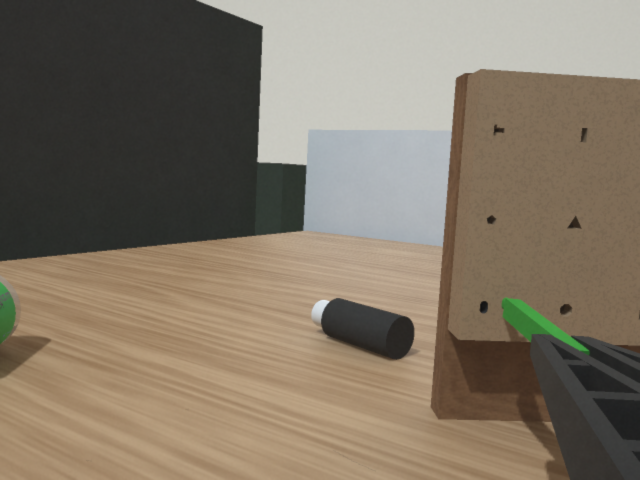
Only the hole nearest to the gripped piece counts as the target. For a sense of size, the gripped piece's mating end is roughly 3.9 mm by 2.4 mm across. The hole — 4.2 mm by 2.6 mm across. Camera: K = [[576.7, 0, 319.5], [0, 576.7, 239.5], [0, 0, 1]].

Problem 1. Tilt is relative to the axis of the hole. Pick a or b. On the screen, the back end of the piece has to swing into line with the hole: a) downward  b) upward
b

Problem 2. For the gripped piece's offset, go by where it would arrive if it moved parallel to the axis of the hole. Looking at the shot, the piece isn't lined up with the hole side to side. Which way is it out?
Right

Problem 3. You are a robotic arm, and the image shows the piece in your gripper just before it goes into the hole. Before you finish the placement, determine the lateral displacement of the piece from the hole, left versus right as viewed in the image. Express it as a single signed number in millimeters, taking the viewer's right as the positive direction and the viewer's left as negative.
+6.1 mm

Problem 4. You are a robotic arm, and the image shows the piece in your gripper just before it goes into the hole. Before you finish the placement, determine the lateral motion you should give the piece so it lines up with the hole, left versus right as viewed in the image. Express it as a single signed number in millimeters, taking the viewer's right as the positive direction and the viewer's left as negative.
-6.1 mm

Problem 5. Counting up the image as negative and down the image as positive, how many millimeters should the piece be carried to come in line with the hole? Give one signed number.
+1.7 mm

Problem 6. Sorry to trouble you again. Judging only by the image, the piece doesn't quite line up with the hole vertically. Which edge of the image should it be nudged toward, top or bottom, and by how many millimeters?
Bottom, 1.7 mm
